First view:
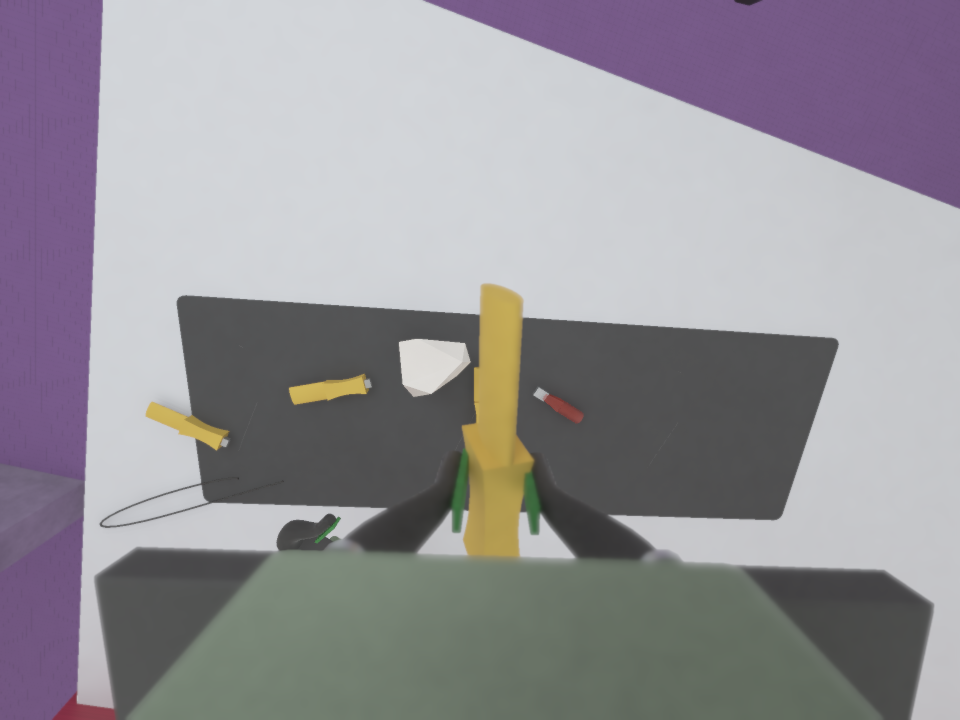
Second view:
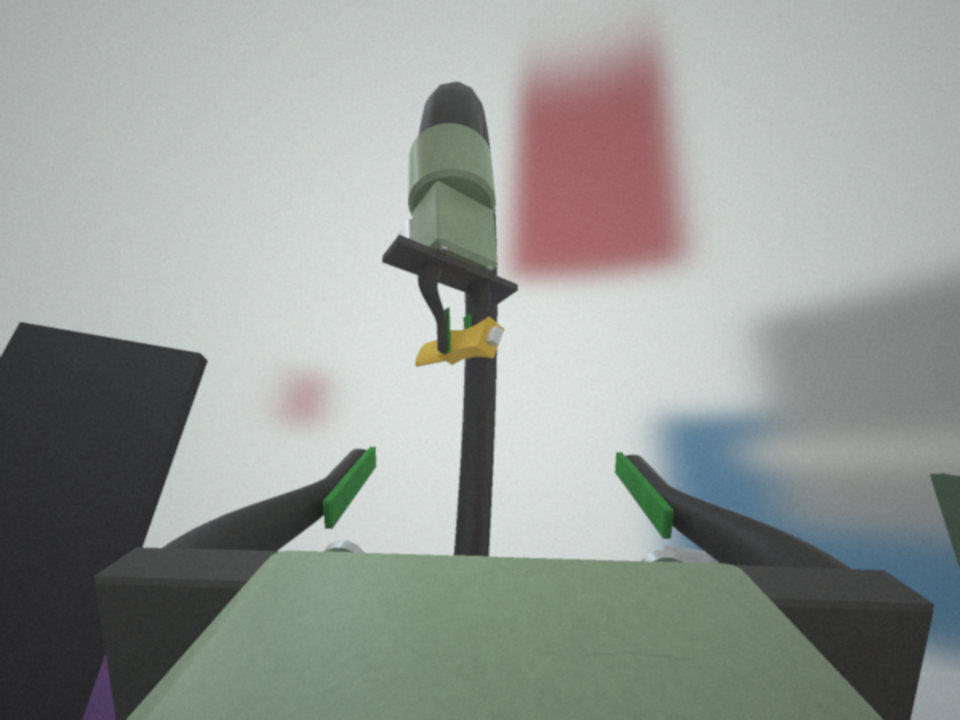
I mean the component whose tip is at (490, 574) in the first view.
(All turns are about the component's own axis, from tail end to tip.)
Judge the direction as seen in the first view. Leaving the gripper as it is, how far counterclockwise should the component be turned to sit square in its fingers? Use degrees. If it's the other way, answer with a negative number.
-18.9
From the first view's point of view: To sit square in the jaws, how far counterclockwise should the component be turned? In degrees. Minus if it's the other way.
-18.9
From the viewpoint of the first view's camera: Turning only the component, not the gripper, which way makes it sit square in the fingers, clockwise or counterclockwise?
clockwise
